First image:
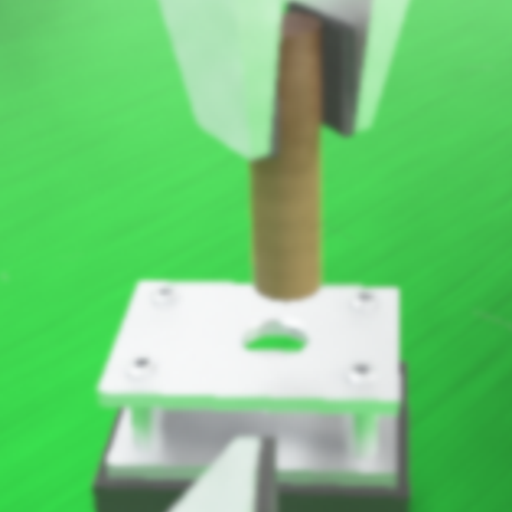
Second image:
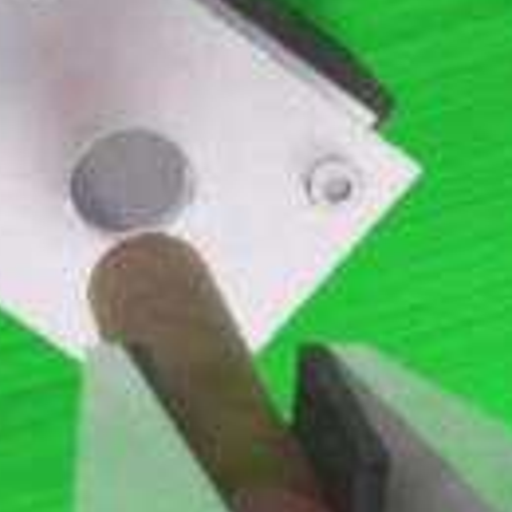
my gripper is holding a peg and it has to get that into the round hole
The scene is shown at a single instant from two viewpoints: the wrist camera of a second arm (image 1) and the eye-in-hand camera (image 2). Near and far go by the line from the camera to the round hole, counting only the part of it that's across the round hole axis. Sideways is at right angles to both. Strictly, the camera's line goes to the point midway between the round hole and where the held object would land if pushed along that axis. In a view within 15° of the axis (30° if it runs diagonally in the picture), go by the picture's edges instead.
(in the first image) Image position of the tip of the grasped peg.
(287, 285)
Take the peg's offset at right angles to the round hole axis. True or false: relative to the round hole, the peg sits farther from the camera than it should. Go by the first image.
False
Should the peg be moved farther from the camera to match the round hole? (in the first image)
Yes
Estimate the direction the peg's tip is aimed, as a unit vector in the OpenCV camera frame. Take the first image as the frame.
[0.00, 0.87, 0.49]
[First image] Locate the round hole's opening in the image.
(275, 338)
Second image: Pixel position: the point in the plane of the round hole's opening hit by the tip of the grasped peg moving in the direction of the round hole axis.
(125, 233)
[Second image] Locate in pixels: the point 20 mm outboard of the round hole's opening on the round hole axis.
(174, 285)
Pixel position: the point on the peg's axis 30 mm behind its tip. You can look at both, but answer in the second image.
(230, 481)
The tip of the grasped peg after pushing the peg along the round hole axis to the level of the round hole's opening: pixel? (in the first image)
(288, 351)
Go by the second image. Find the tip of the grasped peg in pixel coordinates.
(149, 290)
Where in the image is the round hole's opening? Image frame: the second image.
(130, 187)
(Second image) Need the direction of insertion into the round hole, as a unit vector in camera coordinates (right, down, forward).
[0.00, -0.32, 0.95]
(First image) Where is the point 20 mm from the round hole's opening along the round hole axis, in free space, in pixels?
(272, 224)
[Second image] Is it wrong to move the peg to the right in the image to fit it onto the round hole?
No
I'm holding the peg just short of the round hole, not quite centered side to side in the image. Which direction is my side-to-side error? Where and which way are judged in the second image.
Leftward.
